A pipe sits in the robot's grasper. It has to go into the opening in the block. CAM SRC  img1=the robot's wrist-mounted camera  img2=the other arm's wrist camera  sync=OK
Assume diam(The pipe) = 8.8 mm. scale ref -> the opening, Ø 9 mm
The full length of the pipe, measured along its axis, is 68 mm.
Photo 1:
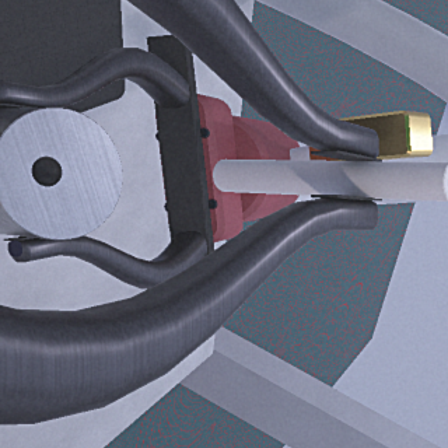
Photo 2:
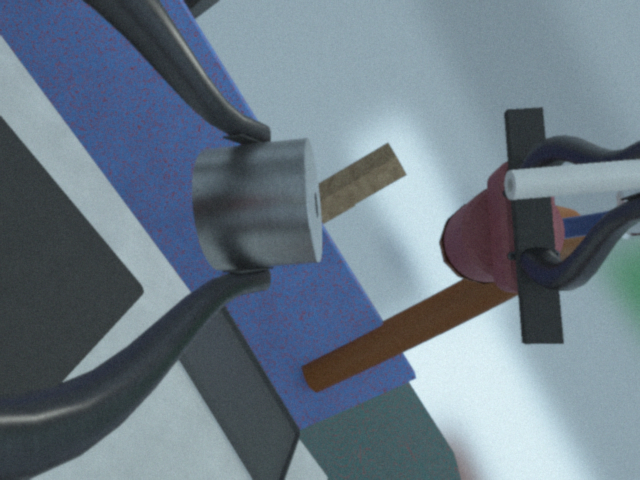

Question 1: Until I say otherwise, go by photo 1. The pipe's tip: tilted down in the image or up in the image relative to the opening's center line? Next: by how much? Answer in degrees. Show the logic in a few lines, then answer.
Tip at (225, 175)
50 mm back along its center line: (382, 180)
If it were straight, that would be at (386, 181)
The difference has a component of 0.8 px up in the image
At about 4.22 px/mm, that's 0.8 / 4.22 = 0.2 mm
Its tail end leans asin(0.2 / 50) = 0° that way
=> 0°
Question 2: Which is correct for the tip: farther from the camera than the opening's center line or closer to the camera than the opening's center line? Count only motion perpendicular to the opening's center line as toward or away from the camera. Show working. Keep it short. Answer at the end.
Photo 1: tip at (225, 175), opening at (47, 171)
Photo 2: tip at (510, 185), opening at (316, 205)
Let g be the gap along the axis, d the offset away from photo 1's camera, and s the offset downward in photo 1
s ≈ -0.7 mm
In photo 1 it looks 40.2 mm out along the axis: 0.54 g + 0.84 d = 40.2
In photo 2 it looks 58.9 mm out along the axis: 1.0 g - 0.1 d + 0.01 s = 58.9
Solving: g = 59.8 mm, d = 9.4 mm
=> farther
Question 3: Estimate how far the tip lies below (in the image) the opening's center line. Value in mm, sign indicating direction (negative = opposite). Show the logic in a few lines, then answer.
Tip at (225, 175), opening at (47, 171)
Gap along the axis ≈ 60.0 mm
Pushed straight in, it lands at (76, 170)
Its miss has a component of 2.4 px up in the image
Scale that way ≈ 3.3 px/mm
Offset = 2.4 / 3.3 = 0.7 mm
=> -0.7
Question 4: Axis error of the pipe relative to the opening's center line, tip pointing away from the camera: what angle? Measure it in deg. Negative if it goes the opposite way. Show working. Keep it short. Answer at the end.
If it were straight, the pipe would be seen about 46° from end-on
It's seen about 44° from end-on
Its tail end leans 46 - 44 = 2° closer to the camera, so its tip points farther from the camera
=> 2
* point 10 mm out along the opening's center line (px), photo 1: (69, 172)
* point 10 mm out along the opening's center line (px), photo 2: (346, 202)
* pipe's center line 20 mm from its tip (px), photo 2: (578, 179)
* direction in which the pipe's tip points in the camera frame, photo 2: [-1.00, 0.08, 0.05]
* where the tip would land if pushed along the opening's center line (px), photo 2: (313, 203)
